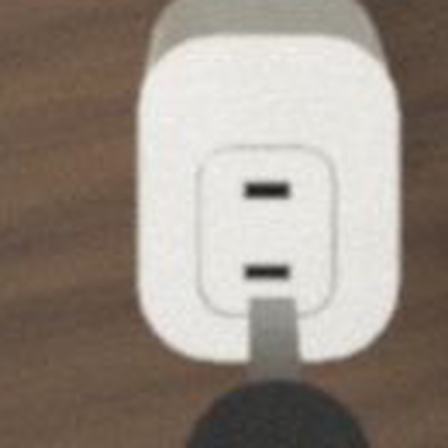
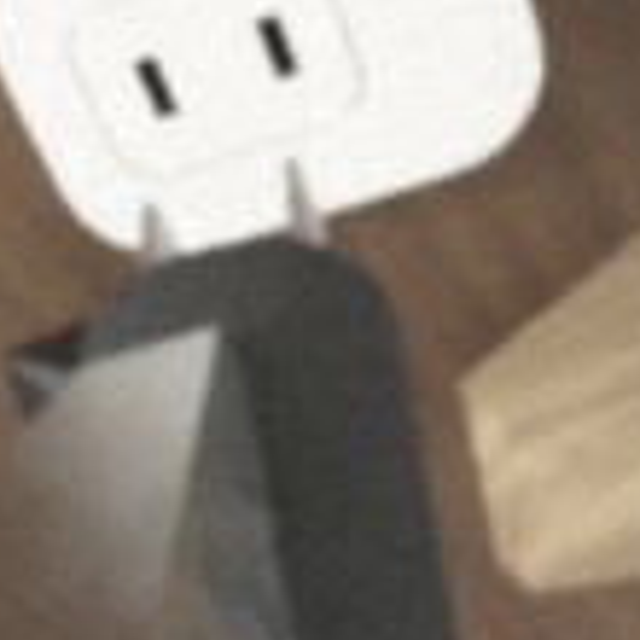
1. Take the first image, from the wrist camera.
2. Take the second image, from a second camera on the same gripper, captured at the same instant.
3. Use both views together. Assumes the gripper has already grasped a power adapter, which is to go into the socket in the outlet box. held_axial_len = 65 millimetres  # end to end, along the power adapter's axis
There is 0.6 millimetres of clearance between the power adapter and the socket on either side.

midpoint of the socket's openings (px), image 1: [266, 231]
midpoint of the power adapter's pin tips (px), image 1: [271, 348]
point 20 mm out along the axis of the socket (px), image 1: [271, 328]
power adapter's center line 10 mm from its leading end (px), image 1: [274, 413]
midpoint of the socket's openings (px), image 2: [216, 67]
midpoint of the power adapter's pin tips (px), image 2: [230, 205]
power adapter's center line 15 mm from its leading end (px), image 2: [237, 313]
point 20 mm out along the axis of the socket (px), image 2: [223, 180]
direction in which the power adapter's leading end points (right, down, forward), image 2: [0.00, -0.59, 0.81]
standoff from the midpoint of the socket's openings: 24 mm
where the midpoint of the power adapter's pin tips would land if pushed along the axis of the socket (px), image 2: [221, 65]
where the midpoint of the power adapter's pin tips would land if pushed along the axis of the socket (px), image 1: [266, 227]
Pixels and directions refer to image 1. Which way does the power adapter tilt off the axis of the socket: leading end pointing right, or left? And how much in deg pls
0°
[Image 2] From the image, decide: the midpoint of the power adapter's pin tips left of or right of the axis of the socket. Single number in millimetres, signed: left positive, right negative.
-1
